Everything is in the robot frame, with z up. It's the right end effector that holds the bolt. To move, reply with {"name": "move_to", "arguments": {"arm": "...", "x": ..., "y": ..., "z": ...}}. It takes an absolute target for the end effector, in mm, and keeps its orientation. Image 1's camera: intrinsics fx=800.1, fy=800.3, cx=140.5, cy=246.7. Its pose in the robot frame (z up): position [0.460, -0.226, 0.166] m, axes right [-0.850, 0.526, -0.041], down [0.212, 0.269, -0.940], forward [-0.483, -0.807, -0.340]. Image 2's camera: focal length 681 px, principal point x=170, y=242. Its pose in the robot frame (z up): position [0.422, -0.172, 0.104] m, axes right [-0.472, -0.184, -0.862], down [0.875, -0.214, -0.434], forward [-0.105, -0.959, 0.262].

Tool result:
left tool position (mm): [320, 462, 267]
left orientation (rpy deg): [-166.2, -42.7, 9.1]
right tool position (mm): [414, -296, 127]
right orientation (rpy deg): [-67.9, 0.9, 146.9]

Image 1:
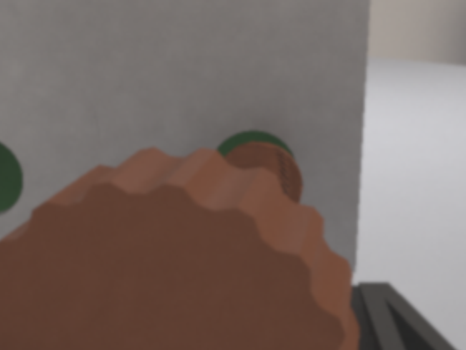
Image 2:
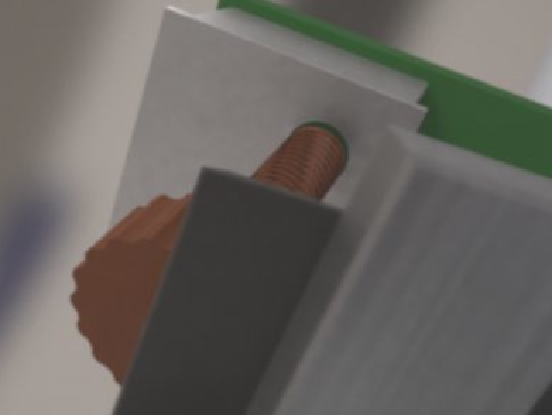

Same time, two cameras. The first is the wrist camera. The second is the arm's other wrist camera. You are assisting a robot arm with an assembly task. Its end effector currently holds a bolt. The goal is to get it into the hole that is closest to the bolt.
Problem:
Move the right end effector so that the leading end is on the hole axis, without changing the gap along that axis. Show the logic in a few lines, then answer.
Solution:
Now at [414, -296, 127]
Move by [1, -1, 1]
x: 414 + 1 = 415
y: -296 - 1 = -297
z: 127 + 1 = 128
=> {"name": "move_to", "arguments": {"arm": "right", "x": 415, "y": -297, "z": 128}}
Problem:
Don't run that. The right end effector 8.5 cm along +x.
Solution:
{"name": "move_to", "arguments": {"arm": "right", "x": 499, "y": -296, "z": 127}}
